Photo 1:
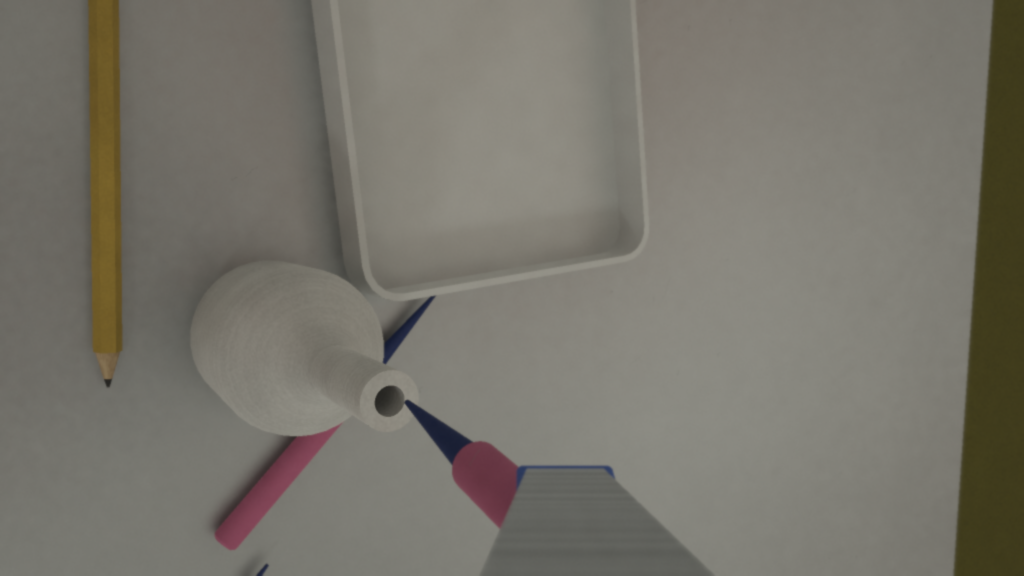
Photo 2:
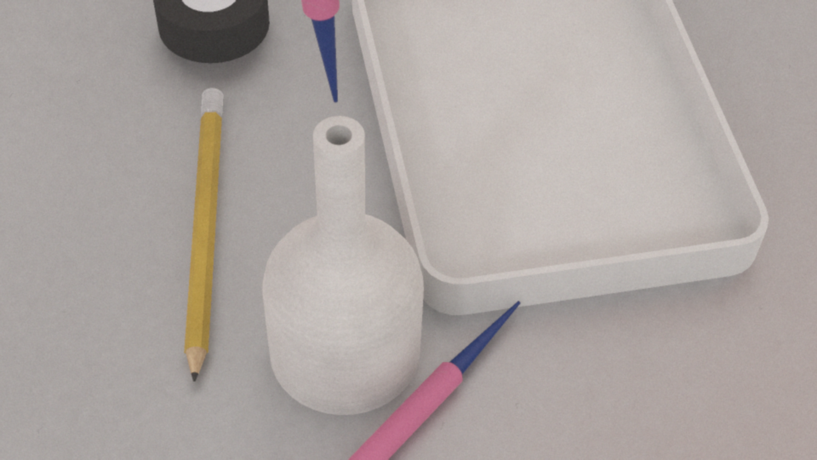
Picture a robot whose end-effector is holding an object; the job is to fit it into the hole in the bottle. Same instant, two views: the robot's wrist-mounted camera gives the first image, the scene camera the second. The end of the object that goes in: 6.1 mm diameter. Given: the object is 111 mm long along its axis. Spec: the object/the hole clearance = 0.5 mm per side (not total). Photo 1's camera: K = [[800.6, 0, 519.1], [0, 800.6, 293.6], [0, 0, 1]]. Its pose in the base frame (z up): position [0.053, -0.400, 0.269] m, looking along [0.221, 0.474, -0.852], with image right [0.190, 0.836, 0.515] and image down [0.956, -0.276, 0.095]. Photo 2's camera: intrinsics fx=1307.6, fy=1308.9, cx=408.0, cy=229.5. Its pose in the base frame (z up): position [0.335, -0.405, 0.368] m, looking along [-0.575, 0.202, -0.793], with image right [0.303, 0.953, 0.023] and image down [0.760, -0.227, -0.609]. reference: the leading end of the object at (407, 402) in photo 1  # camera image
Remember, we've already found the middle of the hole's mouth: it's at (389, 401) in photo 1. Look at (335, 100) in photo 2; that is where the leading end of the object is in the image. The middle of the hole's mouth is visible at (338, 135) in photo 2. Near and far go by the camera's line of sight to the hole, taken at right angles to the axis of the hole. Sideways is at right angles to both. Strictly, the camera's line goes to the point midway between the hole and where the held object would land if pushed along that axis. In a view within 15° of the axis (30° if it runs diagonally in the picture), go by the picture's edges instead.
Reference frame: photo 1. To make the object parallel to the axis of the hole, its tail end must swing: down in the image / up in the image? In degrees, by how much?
up, 6°
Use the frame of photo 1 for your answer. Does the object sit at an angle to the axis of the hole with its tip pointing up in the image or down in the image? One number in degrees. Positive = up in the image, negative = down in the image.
6
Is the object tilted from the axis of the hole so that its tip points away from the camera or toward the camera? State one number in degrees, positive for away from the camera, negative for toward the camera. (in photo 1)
1
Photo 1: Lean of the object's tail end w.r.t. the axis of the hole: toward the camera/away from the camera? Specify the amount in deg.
toward, 1°
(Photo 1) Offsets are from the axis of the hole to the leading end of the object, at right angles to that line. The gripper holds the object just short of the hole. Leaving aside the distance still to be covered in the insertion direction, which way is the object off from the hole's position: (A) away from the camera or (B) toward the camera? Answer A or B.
B
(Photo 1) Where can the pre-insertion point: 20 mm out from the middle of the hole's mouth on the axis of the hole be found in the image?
(427, 422)
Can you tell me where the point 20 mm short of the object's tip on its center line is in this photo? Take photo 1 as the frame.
(441, 434)
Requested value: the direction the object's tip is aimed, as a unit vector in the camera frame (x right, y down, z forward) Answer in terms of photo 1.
[-0.44, -0.18, 0.88]
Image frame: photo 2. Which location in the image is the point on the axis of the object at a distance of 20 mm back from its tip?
(328, 50)
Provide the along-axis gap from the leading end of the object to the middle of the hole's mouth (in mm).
11.0 mm
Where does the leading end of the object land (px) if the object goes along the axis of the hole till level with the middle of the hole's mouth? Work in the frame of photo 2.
(336, 129)
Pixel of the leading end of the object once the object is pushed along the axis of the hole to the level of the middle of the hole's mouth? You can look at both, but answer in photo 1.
(387, 391)
